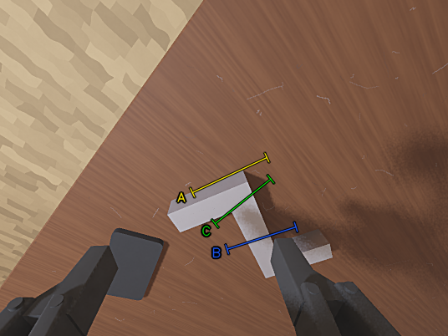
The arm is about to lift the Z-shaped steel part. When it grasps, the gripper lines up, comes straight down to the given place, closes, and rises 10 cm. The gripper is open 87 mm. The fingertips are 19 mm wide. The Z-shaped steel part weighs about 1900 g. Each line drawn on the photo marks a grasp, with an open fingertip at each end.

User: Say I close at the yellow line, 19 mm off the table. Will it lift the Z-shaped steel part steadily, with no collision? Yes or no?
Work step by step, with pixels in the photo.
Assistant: Open fingertips: (192, 192) and (266, 157)
Way in: a finger hits the Z-shaped steel part at (189, 206).
Answer: No
